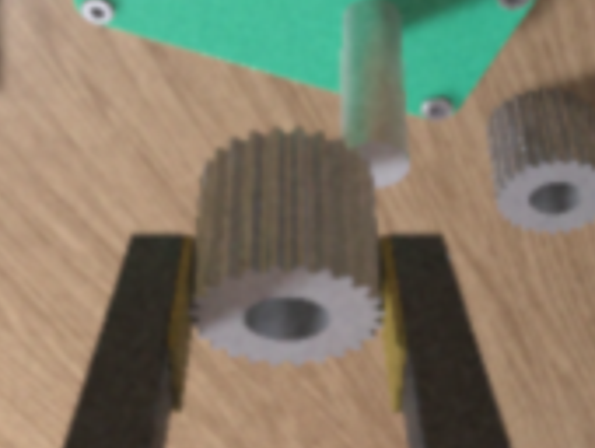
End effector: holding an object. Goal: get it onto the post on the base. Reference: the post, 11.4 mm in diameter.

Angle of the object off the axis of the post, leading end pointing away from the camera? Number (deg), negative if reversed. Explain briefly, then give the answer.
If it were straight, the object would be seen about 51° from end-on
It's seen about 53° from end-on
Its tail end leans 53 - 51 = 2° farther from the camera, so its leading end points closer to the camera
Answer: -2
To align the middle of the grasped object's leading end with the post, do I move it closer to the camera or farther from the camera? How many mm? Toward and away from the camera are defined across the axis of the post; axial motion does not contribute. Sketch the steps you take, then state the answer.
Leading end at (287, 182), post at (374, 165)
Gap along the axis ≈ 9.6 mm
Pushed straight on, it lands at (290, 136)
Its miss has a component of 26.2 px closer to the camera
Scale that way ≈ 4.06 px/mm
Offset = 26.2 / 4.06 = 6.5 mm
Answer: 6.5 mm farther
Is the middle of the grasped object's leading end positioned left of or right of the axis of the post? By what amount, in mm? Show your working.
Leading end at (287, 182), post at (374, 165)
Gap along the axis ≈ 9.6 mm
Pushed straight on, it lands at (290, 136)
Its miss has a component of 85.1 px left
Scale that way ≈ 6.11 px/mm
Offset = 85.1 / 6.11 = 13.9 mm
Answer: 13.9 mm left
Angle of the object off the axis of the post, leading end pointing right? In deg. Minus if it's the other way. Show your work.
Leading end at (287, 182)
20 mm back along its center line: (287, 299)
If it were straight, that would be at (278, 296)
The difference has a component of 8.1 px right
At about 7.24 px/mm, that's 8.1 / 7.24 = 1.1 mm
Its tail end leans asin(1.1 / 20) = 3° that way, so its leading end points left
Answer: -3
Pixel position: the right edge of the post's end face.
(409, 166)
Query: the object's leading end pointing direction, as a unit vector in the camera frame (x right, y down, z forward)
[0.00, -0.70, 0.72]
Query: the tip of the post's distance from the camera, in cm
15.2 cm
